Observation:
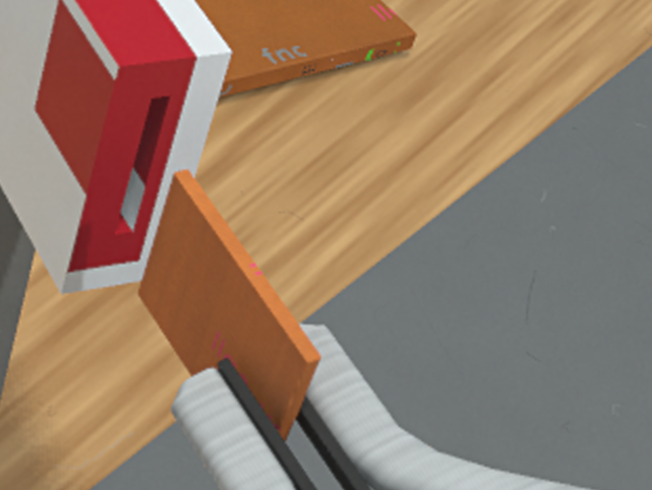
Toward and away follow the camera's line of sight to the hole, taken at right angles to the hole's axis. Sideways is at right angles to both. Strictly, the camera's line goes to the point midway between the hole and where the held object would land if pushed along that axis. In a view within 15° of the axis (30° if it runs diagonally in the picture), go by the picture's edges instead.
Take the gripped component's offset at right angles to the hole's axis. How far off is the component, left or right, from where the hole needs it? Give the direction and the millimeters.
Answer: 2.5 mm left

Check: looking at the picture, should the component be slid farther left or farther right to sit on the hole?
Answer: Farther right

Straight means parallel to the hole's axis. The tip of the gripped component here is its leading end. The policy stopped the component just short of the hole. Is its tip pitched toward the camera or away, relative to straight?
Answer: Its tip is pitched toward the camera.

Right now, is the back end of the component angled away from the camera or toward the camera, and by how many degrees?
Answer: Away from the camera, 7 degrees

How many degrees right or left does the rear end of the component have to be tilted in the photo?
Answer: 2° left.

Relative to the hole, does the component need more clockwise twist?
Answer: Yes.

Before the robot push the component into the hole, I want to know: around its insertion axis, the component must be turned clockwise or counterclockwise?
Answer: Clockwise

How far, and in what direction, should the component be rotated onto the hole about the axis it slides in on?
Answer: 3 degrees clockwise

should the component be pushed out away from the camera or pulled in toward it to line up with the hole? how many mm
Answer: pushed out away from the camera, 2.1 mm

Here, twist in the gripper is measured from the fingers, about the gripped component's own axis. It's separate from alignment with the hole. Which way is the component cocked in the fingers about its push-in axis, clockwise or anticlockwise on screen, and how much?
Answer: clockwise, 19°

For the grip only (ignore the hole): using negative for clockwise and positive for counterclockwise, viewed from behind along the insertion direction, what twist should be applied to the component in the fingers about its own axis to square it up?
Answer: 19°
